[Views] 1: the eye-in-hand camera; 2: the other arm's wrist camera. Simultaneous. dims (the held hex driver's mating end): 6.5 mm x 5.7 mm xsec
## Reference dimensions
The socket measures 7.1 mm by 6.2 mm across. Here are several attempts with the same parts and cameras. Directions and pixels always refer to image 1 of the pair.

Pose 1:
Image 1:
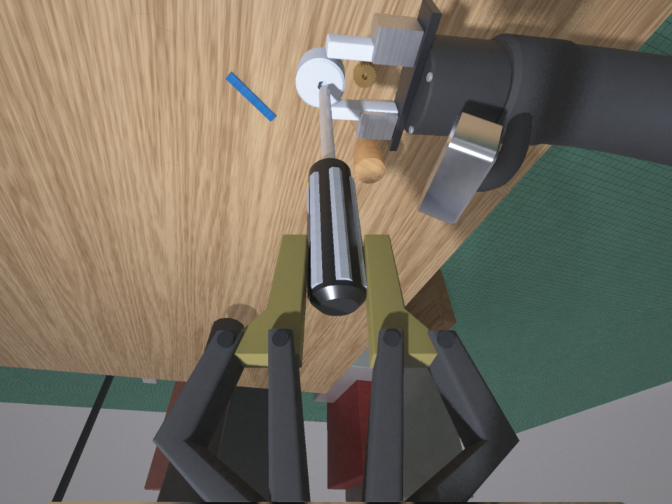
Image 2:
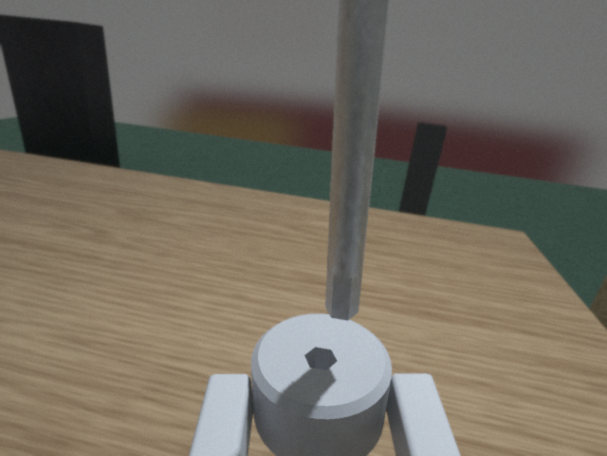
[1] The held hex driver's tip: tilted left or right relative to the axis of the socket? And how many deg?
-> left, 4°
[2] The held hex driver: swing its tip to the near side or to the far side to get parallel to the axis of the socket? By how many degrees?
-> far side, 1°
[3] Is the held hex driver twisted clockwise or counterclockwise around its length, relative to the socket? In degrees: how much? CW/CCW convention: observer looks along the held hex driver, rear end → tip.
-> clockwise, 1°
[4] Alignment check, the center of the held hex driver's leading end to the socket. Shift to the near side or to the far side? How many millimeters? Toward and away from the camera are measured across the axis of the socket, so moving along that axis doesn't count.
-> far side, 3.5 mm
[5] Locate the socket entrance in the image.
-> [323, 86]

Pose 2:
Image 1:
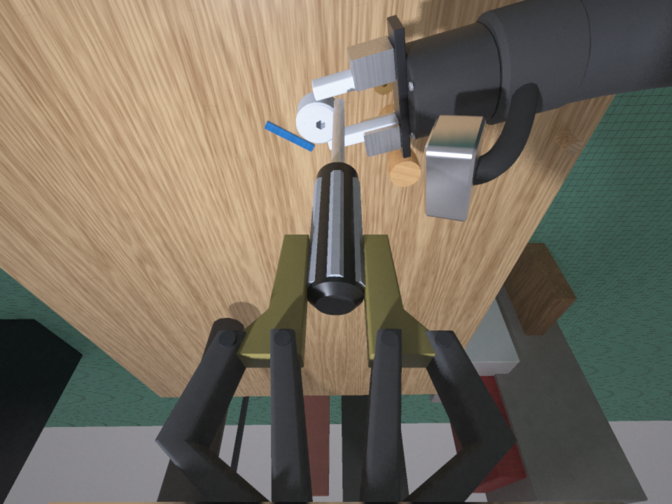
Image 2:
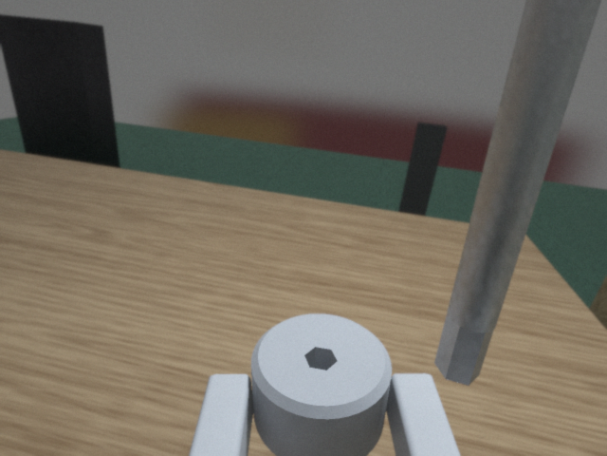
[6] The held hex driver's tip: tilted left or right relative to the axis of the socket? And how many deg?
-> right, 1°
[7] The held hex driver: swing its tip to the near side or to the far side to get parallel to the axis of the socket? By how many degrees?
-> near side, 2°
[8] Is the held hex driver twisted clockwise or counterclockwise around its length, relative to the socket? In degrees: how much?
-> clockwise, 7°
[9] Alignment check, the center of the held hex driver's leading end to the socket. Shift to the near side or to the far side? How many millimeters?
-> far side, 23.3 mm
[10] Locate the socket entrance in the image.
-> [320, 125]

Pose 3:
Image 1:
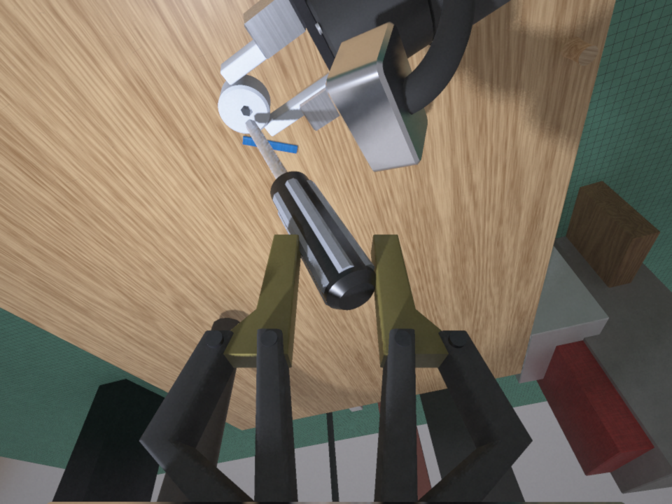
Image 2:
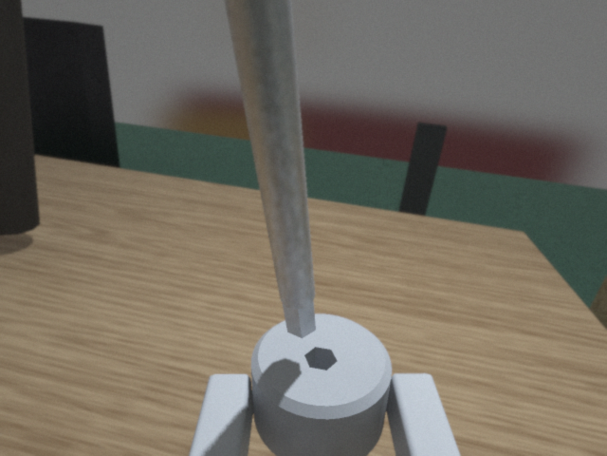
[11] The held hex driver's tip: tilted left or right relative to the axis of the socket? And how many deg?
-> left, 16°
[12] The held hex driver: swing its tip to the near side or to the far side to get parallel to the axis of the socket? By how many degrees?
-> near side, 10°
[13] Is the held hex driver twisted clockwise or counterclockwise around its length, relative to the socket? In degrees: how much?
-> clockwise, 16°
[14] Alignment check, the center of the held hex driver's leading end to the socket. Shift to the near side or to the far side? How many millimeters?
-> near side, 3.1 mm
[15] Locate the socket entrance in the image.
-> [246, 111]

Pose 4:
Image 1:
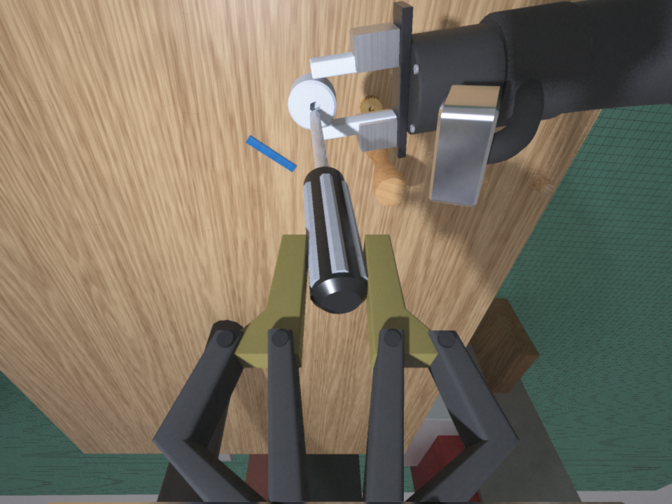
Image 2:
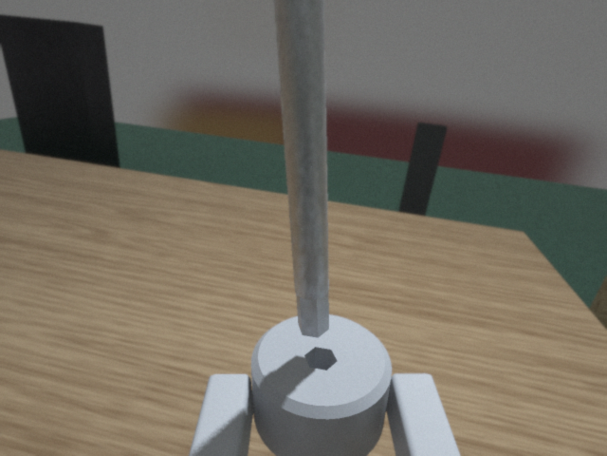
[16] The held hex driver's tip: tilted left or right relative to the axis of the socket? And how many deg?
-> left, 5°
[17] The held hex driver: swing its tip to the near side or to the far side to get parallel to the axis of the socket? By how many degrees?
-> far side, 3°
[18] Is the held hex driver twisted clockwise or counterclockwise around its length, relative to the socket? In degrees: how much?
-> clockwise, 3°
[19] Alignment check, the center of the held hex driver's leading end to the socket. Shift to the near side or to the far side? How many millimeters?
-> near side, 1.8 mm
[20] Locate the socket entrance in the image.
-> [314, 107]
